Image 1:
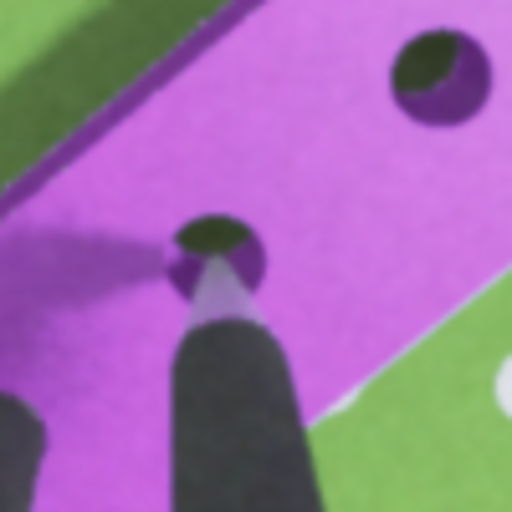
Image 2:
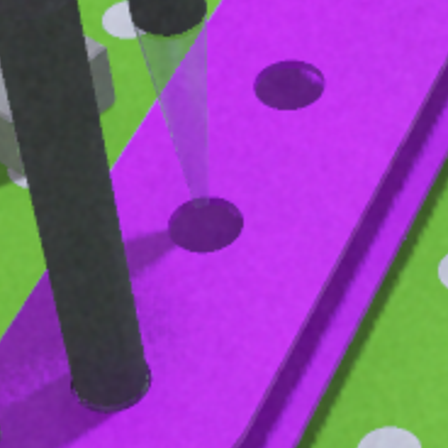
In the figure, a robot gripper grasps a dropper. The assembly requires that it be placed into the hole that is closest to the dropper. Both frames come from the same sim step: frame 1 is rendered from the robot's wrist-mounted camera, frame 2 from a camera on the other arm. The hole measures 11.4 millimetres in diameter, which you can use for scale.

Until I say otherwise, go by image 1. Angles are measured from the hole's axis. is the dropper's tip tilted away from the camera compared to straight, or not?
yes
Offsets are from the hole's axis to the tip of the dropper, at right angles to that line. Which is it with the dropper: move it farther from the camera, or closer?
Move it farther from the camera, 1 mm.
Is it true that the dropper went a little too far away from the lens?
No
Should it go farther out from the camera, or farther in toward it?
Farther out from the camera, 1 mm.
